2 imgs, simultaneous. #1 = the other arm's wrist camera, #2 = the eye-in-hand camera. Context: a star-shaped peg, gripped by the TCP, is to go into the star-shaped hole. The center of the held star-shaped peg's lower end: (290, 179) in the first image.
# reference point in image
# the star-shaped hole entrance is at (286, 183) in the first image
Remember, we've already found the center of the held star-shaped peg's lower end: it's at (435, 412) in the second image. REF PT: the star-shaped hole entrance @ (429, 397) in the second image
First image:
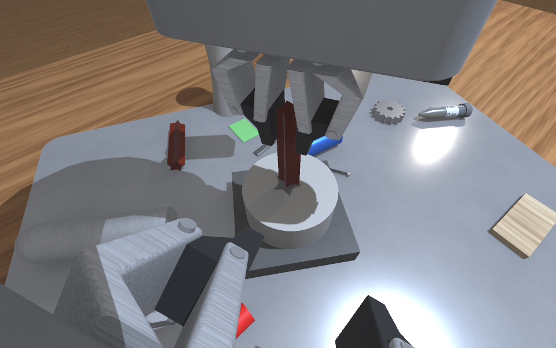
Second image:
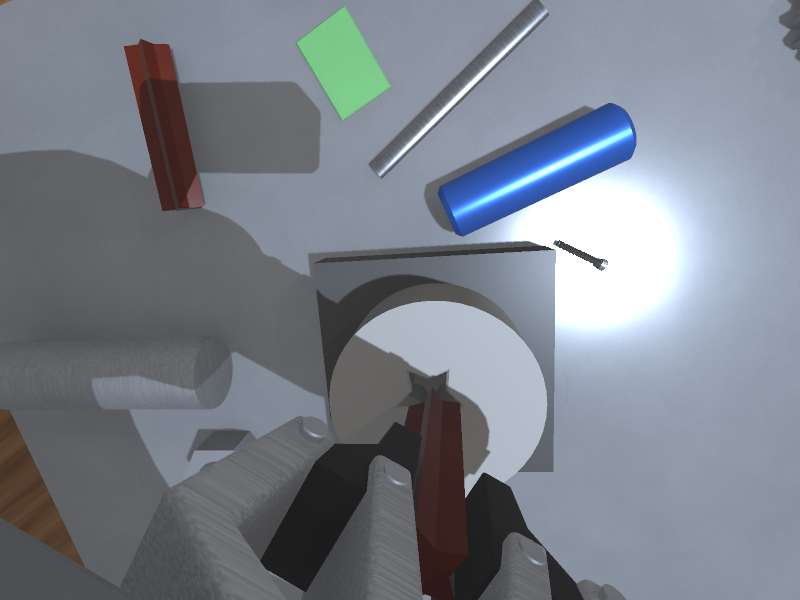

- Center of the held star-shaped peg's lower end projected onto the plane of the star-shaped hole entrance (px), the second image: (435, 402)
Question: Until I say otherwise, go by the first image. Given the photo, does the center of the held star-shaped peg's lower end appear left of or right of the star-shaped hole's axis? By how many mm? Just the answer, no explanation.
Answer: 2 mm right
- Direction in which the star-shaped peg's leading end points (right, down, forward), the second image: [0.12, -0.17, 0.98]
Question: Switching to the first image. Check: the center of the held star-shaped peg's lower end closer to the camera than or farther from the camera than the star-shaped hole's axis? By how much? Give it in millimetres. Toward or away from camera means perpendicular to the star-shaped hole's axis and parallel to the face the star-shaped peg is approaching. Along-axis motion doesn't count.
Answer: 1 mm closer
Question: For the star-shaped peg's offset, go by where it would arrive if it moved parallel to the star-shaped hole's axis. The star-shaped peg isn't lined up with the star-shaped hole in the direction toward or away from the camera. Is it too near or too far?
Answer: Too near
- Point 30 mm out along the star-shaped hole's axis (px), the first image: (287, 156)
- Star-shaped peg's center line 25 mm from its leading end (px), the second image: (431, 455)
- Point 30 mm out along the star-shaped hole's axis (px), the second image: (425, 448)
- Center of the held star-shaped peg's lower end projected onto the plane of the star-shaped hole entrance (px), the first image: (289, 184)
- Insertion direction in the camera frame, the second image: [0.10, -0.22, 0.97]
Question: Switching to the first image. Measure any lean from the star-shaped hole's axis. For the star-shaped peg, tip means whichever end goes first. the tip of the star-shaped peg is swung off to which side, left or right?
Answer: right
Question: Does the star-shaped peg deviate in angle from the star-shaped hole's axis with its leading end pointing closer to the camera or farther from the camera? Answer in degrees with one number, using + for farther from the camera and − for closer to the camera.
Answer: -3
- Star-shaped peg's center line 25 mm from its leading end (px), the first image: (290, 155)
